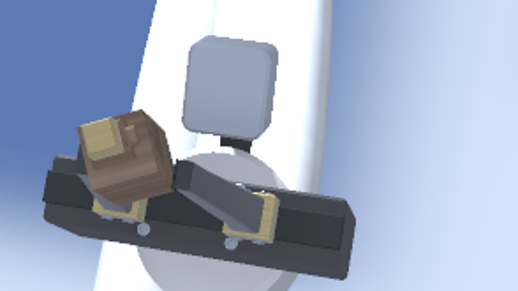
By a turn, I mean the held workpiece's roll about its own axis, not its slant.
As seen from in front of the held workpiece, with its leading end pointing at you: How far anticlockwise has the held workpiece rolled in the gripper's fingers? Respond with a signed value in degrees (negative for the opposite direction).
24

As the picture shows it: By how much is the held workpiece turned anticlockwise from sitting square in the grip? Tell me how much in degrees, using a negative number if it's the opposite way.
24
